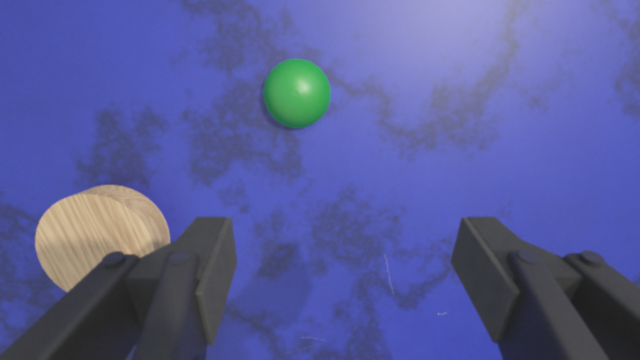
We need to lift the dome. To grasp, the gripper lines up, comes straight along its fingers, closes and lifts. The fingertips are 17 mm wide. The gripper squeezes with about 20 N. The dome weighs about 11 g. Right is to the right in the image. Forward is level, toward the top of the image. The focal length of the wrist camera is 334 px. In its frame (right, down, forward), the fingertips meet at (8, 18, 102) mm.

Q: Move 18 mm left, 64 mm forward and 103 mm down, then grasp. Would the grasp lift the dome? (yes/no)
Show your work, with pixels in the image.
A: Open fingertips: (237, 60) and (357, 61)
Their height above the table: 14 mm
Way in: clear.
The fingers overlap it by 8 mm from their tips.
They meet a corner or a slope.
That's too steep for friction to hold.
Answer: no

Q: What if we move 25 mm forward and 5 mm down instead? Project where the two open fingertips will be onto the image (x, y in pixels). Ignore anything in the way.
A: (233, 155) and (456, 155)

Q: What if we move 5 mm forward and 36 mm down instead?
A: (253, 192) and (419, 192)

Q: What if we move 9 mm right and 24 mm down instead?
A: (274, 213) and (451, 213)

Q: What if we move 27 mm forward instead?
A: (229, 149) and (463, 150)

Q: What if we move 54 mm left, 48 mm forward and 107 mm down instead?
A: (178, 89) and (294, 90)

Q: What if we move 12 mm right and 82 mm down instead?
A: (291, 179) and (414, 179)

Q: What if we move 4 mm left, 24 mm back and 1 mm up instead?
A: (224, 312) and (436, 311)

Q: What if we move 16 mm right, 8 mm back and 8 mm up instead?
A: (287, 277) and (520, 276)
